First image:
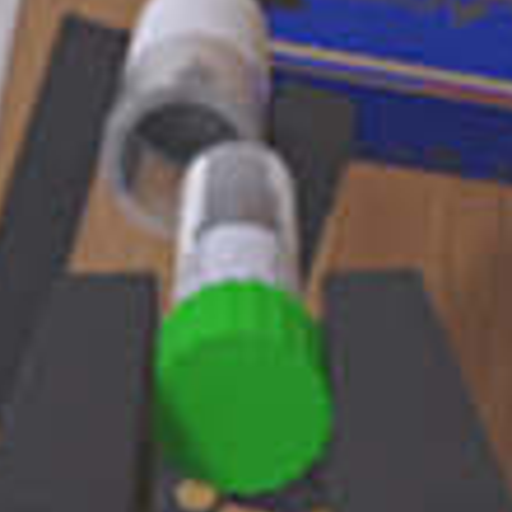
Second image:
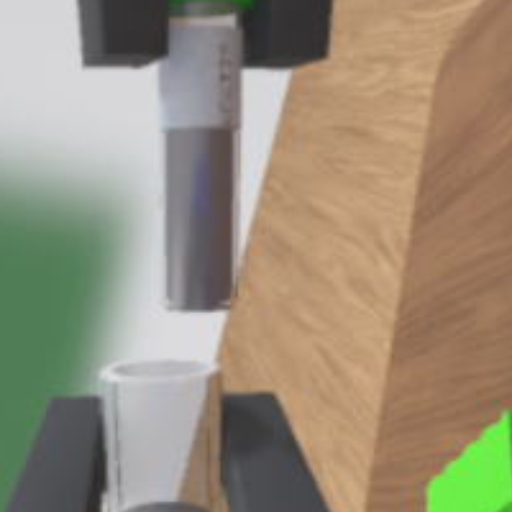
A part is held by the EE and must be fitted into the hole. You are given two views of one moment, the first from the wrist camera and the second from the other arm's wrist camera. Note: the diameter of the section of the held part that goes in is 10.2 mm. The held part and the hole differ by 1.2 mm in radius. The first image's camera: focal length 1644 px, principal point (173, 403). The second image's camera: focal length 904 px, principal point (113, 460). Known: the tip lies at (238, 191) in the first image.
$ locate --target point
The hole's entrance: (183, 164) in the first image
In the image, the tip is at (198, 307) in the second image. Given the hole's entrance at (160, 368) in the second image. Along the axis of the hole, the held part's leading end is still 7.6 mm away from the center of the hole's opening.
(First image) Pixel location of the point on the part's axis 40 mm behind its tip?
(239, 380)

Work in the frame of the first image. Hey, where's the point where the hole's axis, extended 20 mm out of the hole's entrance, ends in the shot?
(172, 235)

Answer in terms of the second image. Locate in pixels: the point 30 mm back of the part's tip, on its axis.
(199, 61)

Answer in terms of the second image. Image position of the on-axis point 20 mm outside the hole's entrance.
(155, 213)

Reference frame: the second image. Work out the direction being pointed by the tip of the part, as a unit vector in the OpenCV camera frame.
[0.02, 0.96, 0.29]

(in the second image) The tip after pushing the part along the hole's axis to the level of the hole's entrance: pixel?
(200, 364)

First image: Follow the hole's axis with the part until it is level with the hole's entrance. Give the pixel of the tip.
(239, 166)
